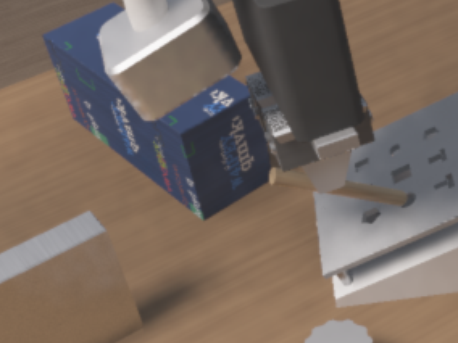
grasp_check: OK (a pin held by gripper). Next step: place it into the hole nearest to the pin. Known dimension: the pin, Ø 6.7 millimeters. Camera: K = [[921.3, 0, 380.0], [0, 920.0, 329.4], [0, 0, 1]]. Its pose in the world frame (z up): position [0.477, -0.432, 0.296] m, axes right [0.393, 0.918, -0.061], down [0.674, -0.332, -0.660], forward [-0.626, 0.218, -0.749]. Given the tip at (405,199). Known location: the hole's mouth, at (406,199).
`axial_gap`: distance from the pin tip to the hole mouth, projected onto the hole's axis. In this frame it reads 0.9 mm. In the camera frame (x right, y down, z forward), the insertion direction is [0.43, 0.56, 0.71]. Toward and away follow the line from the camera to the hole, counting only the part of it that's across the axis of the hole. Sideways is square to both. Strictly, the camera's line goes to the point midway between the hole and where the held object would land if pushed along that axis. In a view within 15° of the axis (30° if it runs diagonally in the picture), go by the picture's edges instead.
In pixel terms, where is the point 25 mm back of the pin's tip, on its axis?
(354,190)
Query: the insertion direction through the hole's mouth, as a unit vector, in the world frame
[0.11, 0.36, -0.93]
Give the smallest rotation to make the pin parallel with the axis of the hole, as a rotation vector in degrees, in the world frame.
[-40, 1, -4]
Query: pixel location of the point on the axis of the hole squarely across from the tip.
(405,198)
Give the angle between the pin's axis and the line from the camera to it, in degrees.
60
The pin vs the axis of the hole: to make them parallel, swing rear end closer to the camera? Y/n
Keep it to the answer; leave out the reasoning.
No
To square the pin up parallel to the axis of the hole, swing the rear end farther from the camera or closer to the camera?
Farther
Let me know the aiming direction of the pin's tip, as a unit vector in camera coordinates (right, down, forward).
[0.86, 0.08, 0.50]
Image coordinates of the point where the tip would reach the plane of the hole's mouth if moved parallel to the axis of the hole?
(406,200)
